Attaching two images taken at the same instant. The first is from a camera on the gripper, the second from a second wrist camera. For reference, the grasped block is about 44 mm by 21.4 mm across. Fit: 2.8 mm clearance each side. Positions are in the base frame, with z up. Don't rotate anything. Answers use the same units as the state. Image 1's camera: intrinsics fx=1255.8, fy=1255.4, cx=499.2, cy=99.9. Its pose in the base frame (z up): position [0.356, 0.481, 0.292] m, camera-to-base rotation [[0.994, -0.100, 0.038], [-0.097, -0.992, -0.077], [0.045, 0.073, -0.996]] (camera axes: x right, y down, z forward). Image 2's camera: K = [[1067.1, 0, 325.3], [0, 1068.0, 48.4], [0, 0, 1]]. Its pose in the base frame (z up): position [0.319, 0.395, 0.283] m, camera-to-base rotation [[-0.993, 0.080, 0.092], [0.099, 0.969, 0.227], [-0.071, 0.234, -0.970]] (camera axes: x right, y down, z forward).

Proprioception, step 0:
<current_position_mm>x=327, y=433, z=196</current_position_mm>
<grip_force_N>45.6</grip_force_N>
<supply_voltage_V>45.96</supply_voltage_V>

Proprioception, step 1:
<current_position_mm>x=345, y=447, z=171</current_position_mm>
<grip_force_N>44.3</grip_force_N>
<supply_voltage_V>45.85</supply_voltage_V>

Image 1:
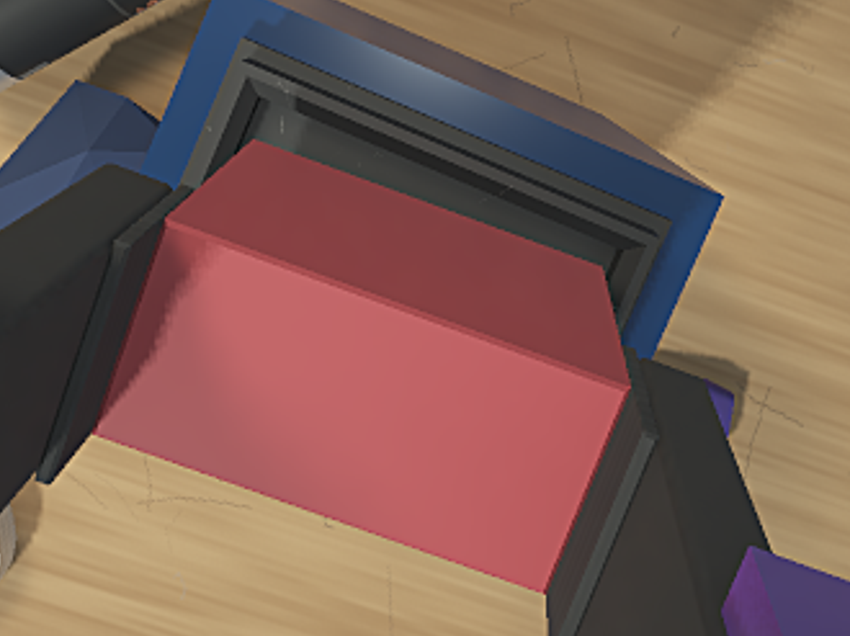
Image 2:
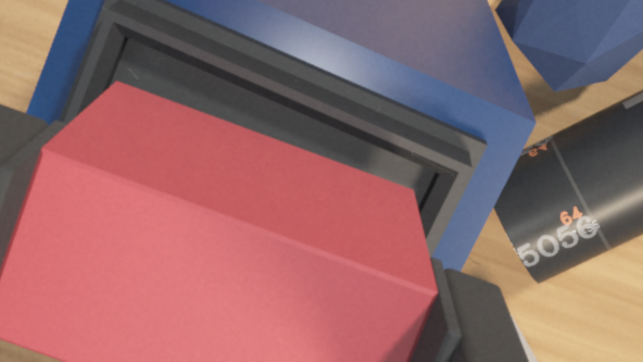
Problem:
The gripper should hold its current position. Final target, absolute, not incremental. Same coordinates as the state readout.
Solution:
x=345, y=447, z=171

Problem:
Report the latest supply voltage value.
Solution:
45.85 V
